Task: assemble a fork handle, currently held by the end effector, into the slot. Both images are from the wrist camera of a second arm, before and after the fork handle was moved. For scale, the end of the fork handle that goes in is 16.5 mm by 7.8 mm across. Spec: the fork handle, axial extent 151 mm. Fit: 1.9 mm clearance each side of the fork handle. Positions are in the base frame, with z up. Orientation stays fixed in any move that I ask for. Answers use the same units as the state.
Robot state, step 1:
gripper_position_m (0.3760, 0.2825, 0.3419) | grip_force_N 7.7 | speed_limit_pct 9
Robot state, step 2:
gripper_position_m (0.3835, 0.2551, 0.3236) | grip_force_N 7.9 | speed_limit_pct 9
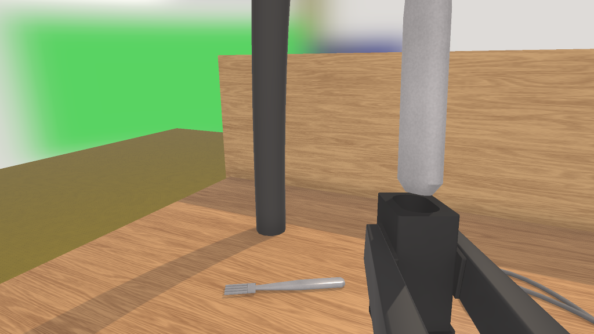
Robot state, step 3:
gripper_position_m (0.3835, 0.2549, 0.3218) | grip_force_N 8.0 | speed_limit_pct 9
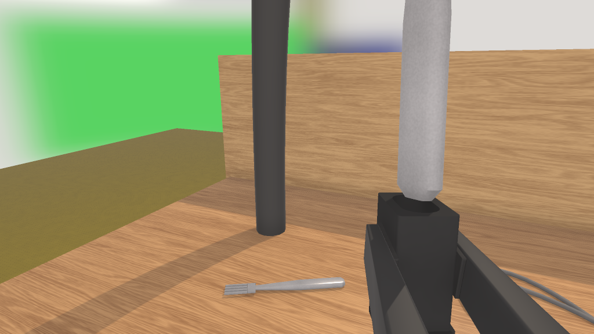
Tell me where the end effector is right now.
(0.3835, 0.2549, 0.3218)
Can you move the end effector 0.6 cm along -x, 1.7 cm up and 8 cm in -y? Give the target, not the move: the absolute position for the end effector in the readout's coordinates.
(0.3775, 0.1749, 0.3388)
